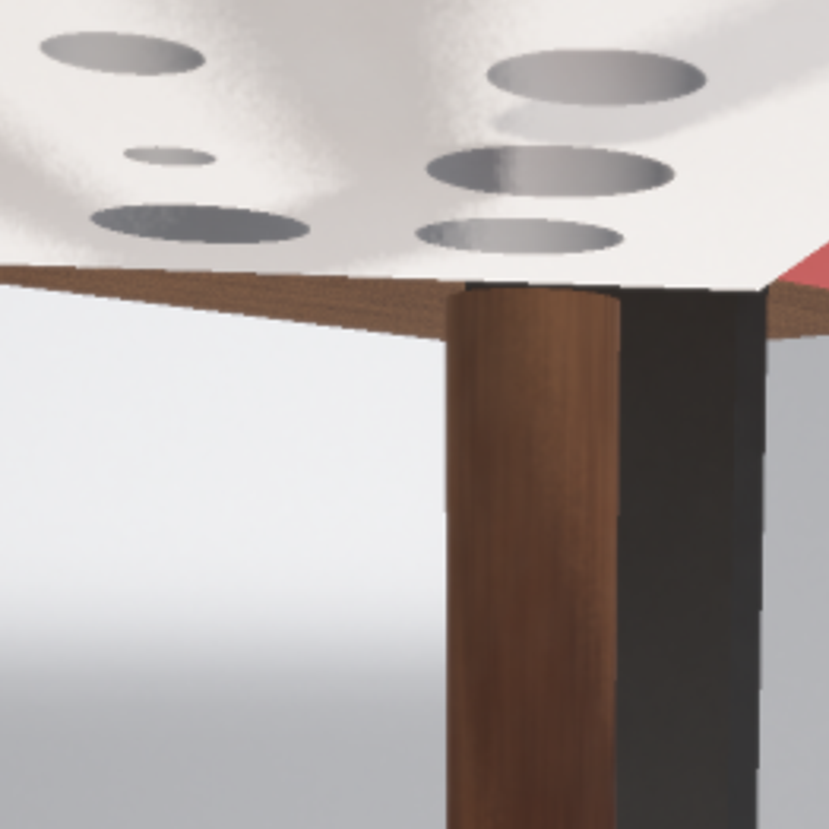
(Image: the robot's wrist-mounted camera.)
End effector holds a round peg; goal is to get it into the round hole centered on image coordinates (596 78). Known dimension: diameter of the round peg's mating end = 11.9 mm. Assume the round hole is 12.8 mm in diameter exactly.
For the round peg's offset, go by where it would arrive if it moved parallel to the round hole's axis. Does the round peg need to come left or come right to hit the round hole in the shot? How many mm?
Right, 4 mm

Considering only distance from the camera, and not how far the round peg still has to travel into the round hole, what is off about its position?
It is too far from the camera

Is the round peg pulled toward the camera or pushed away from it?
pushed

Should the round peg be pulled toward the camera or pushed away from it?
pulled
